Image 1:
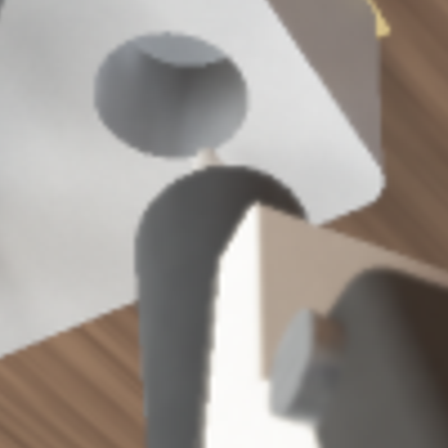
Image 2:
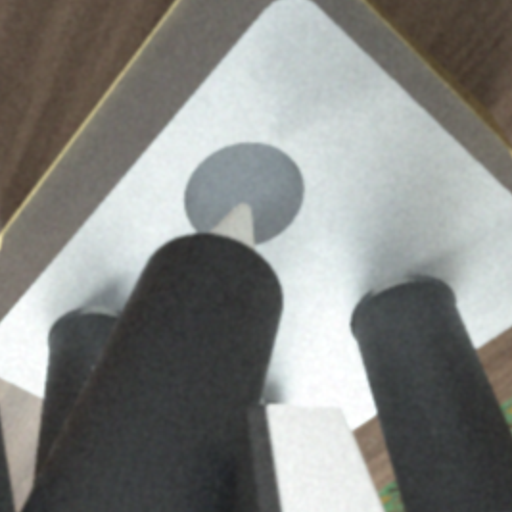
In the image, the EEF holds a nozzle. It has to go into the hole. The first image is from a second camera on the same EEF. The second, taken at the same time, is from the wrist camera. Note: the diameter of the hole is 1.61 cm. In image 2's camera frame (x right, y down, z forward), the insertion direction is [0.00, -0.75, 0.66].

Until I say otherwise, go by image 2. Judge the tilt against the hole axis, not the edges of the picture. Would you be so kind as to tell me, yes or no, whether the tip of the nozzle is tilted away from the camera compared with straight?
Yes
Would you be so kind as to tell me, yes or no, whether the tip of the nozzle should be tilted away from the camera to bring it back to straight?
No
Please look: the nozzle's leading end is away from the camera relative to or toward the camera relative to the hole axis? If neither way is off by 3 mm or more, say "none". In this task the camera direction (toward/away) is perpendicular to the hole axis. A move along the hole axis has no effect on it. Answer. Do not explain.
toward
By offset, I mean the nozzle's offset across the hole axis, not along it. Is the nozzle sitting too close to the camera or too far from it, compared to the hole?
Too close
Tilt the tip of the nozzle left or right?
Left
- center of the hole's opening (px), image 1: (170, 97)
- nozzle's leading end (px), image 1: (206, 157)
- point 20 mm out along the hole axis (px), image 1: (148, 227)
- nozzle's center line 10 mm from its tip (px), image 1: (215, 203)
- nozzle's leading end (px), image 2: (243, 210)
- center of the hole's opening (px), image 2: (243, 198)
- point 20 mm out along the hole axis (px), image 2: (259, 295)
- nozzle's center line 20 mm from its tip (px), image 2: (206, 307)
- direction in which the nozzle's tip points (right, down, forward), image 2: [0.28, -0.68, 0.68]
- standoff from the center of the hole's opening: 0.0094 m
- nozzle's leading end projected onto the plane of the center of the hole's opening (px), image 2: (236, 169)
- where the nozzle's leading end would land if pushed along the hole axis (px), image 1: (214, 100)
